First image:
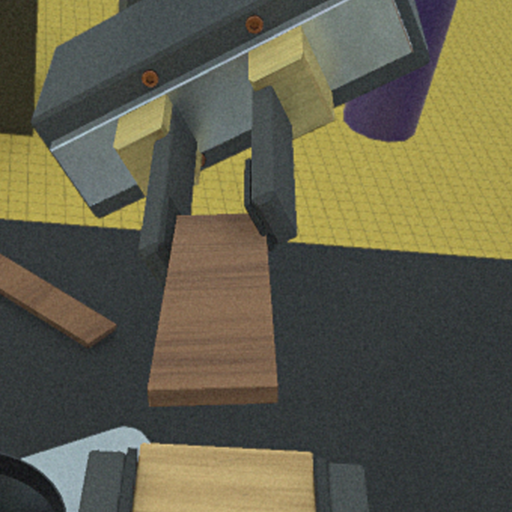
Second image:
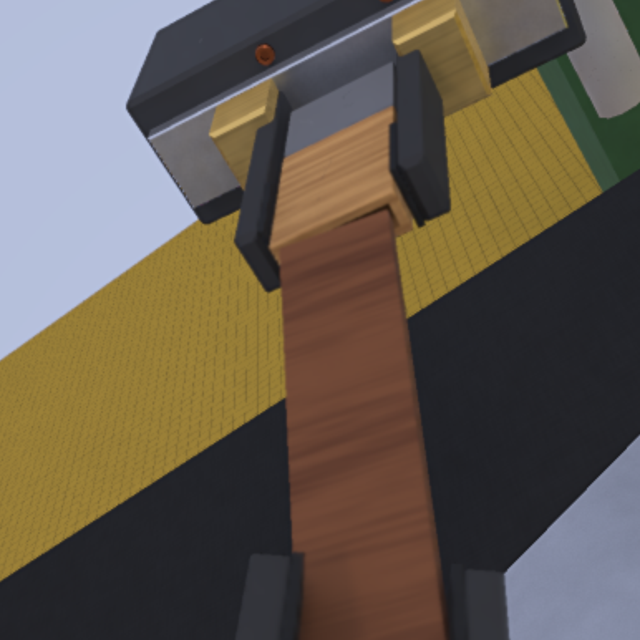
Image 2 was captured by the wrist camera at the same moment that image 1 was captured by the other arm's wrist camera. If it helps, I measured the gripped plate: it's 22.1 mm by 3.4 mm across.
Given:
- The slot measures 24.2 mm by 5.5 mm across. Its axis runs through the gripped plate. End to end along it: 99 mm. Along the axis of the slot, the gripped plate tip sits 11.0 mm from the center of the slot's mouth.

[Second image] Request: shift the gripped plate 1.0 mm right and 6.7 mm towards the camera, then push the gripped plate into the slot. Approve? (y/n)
No. That move goes the wrong way. Swing the gripped plate's rear end 6° left and 10° towards the camera, pivoting on its tip. Twist it 5° counterclockwise, as seen from its rear end. Shift the gripped plate 1.0 mm right and 6.7 mm away from the camera. Then slide it straight in.
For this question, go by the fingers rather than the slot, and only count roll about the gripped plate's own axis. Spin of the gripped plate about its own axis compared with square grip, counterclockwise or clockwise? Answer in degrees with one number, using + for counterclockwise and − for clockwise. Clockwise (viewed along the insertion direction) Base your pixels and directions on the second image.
24
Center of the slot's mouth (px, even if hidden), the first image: (225, 467)
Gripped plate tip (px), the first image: (212, 396)
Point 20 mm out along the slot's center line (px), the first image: (227, 393)
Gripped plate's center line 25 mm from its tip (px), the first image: (215, 337)
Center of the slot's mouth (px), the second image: (340, 239)
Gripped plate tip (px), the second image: (336, 235)
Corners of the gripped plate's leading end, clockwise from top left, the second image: (279, 247), (387, 208), (393, 222), (286, 260)
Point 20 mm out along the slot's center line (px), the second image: (337, 291)
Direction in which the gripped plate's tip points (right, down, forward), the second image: [-0.10, -0.81, 0.57]
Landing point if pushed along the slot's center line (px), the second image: (338, 207)
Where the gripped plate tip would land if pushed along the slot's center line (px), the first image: (210, 438)
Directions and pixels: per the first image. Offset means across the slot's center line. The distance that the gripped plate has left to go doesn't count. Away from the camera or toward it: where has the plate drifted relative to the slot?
Toward it
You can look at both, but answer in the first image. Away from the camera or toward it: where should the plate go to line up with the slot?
Away from it
